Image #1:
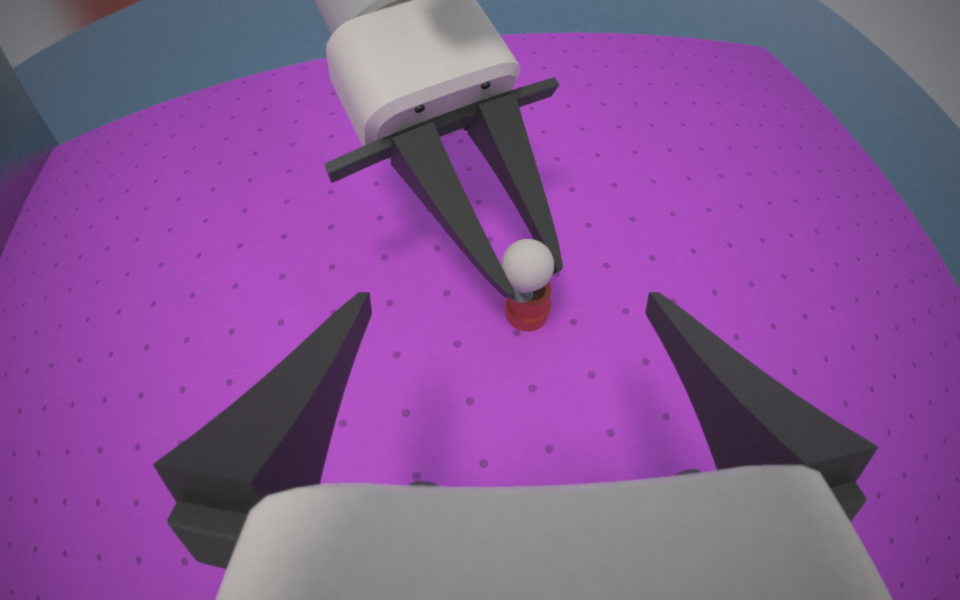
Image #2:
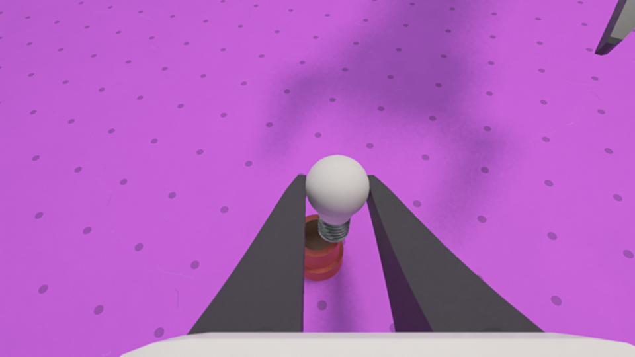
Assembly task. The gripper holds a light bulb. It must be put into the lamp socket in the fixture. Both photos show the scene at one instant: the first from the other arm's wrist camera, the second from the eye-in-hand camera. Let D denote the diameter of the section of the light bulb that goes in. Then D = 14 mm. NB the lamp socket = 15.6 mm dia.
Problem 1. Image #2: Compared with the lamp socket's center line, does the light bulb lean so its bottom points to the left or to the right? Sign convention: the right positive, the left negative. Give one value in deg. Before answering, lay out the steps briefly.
Bottom at (333, 229)
30 mm back along its center line: (337, 186)
If it were straight, that would be at (333, 193)
The difference has a component of 3.9 px to the right
At about 2.62 px/mm, that's 3.9 / 2.62 = 1.5 mm
Its rear end leans asin(1.5 / 30) = 3° that way, so its bottom points to the left
Final answer: -3
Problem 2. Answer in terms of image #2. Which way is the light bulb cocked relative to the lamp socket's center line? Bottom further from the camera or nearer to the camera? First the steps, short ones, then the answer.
Bottom at (333, 229)
30 mm back along its center line: (337, 186)
If it were straight, that would be at (333, 193)
The difference has a component of 8.0 px further from the camera
At about 2.19 px/mm, that's 8.0 / 2.19 = 3.7 mm
Its rear end leans asin(3.7 / 30) = 7° that way, so its bottom points nearer to the camera
Final answer: nearer
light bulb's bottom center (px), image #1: (520, 291)
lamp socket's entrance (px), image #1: (531, 288)
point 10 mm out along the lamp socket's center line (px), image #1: (533, 277)
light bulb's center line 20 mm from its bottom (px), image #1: (525, 274)
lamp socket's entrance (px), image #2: (316, 234)
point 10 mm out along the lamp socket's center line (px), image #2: (315, 224)
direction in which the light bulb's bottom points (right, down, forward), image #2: [0.00, 0.67, 0.74]
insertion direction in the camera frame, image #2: [0.05, 0.57, 0.82]
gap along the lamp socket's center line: 3.4 mm
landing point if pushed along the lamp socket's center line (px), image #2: (333, 233)
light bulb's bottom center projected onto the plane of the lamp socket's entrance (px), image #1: (520, 295)
